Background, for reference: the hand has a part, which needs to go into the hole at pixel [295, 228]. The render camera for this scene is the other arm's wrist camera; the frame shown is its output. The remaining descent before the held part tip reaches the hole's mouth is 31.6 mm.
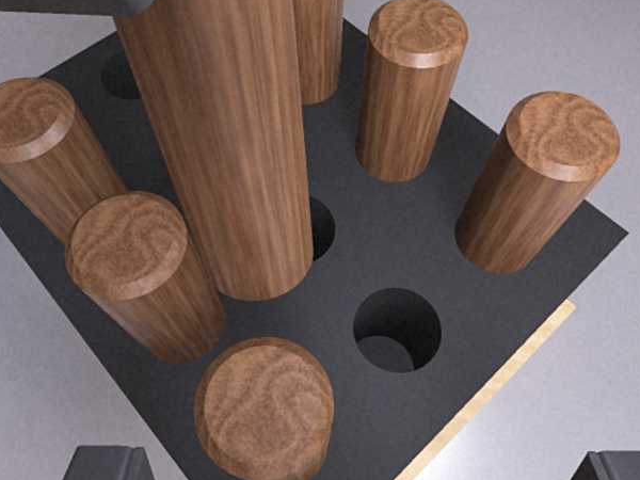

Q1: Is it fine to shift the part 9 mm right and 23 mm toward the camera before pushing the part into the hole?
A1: No. That move goes the wrong way. Tilt the part's back end 12° toward the camera, pivoting on its tip. Shift the part 9 mm right and 23 mm away from the camera. Then guide it straight in.
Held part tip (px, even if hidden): (259, 259)
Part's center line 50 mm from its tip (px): (209, 29)
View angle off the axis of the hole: 28°
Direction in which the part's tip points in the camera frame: [0.05, 0.61, 0.79]
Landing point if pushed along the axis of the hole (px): (271, 311)
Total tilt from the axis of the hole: 12°
